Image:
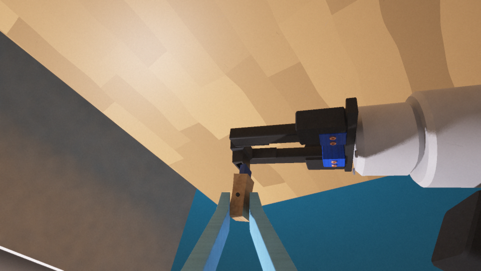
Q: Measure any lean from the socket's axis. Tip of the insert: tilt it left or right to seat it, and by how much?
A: Left by 6.7°
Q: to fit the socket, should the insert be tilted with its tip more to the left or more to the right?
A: left
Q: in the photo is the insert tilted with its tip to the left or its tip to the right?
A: right
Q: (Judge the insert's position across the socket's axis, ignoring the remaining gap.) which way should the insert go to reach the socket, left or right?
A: left
